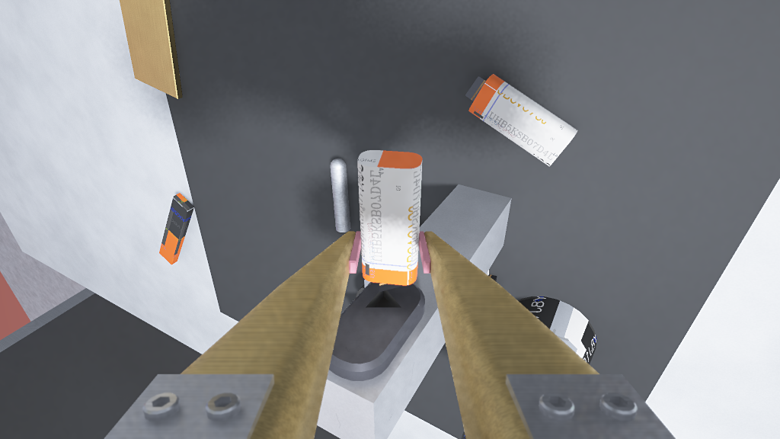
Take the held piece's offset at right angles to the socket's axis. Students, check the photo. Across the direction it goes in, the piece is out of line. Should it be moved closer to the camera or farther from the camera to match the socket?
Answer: Closer

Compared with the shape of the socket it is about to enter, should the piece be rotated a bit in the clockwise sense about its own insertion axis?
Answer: Yes

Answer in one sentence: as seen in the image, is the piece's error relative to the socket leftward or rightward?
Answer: Its error is rightward.

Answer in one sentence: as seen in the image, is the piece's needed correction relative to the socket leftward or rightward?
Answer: Its needed correction is leftward.
